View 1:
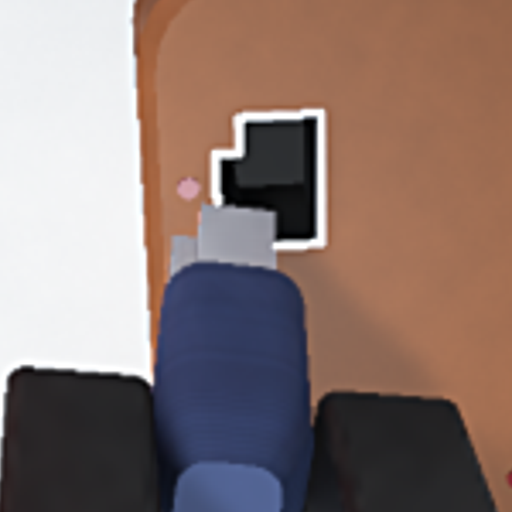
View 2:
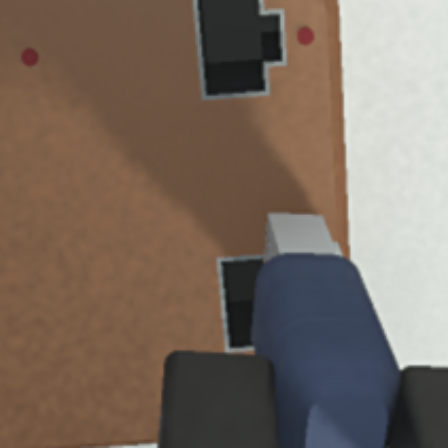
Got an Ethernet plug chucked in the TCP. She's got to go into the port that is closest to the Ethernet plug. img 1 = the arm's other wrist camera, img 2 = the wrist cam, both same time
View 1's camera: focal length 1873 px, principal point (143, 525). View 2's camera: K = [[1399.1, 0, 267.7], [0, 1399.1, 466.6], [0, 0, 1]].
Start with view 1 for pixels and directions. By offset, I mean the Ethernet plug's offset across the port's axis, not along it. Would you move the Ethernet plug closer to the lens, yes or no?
Yes
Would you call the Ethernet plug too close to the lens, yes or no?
No
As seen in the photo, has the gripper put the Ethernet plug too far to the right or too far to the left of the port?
It has put it too far to the left.
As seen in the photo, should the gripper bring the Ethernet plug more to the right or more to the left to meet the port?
It should bring it more to the right.
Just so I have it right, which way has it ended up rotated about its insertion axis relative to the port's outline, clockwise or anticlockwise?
Clockwise
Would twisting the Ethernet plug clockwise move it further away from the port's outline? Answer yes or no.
Yes
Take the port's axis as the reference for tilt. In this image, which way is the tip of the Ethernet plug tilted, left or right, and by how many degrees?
Right, 4 degrees
